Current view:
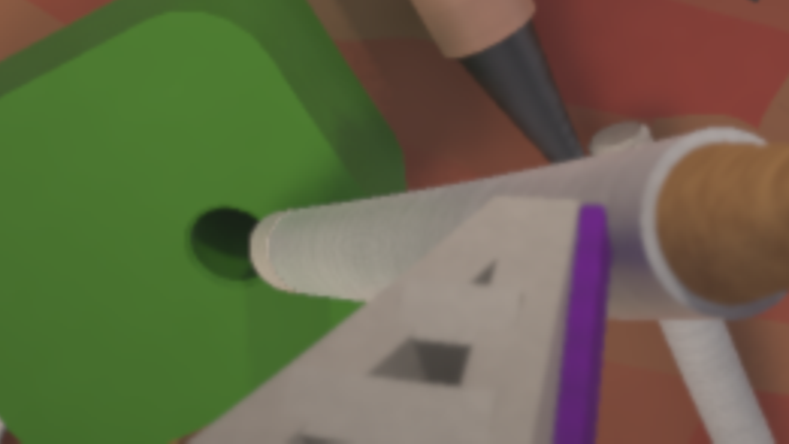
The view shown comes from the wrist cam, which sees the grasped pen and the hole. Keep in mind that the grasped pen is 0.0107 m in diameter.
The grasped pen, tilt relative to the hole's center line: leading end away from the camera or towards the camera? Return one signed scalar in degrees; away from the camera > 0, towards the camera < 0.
30
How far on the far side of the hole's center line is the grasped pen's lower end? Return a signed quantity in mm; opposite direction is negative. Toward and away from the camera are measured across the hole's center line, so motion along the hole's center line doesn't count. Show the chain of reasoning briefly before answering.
Leading end at (289, 251), hole at (231, 247)
Gap along the axis ≈ 2.4 mm
Pushed straight in, it lands at (290, 243)
Its miss has a component of 18.9 px towards the camera
Scale that way ≈ 6.47 px/mm
Offset = 18.9 / 6.47 = 2.9 mm
Answer: -2.9
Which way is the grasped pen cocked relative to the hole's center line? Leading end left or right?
left
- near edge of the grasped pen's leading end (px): (291, 219)
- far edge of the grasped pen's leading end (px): (287, 283)
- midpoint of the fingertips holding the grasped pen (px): (731, 230)
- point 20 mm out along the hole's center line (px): (213, 319)
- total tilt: 32°
